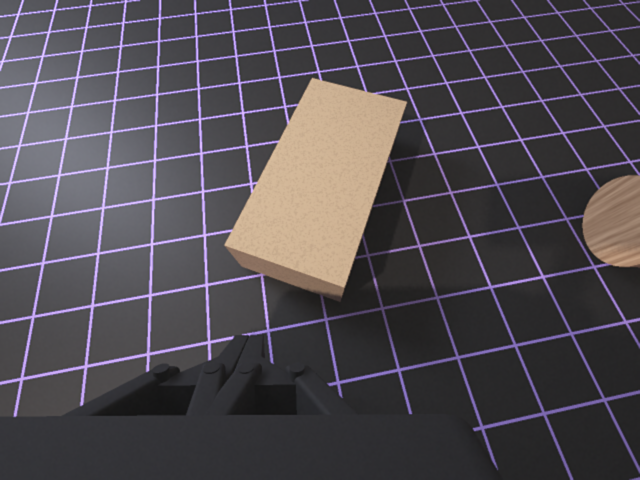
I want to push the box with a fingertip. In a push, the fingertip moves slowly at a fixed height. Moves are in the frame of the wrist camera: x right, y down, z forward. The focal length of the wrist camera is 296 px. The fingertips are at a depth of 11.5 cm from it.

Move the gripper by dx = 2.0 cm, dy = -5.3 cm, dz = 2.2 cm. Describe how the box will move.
It slides along with almost no turn.

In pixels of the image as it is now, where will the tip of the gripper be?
(305, 228)

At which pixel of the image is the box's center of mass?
(325, 183)

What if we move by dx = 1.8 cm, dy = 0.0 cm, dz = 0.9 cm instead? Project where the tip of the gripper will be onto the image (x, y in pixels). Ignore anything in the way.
(298, 353)

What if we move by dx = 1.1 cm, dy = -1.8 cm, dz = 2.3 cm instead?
(286, 303)

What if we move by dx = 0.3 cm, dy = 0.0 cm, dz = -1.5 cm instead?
(248, 379)

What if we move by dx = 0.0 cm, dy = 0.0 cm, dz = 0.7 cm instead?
(254, 355)
